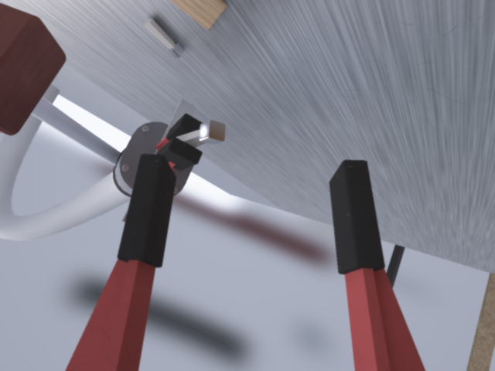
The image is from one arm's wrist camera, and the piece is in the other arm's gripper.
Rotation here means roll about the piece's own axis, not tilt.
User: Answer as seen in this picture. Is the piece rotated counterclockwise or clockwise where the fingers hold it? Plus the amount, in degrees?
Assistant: Counterclockwise, 19°
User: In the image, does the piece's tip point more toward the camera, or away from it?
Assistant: Toward
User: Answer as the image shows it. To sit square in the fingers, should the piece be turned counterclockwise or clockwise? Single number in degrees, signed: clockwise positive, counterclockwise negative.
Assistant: 19
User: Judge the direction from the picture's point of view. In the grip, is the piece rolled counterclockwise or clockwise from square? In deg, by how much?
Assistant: Counterclockwise, 19°
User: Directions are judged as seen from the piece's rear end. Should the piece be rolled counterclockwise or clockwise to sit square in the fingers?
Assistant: Counterclockwise
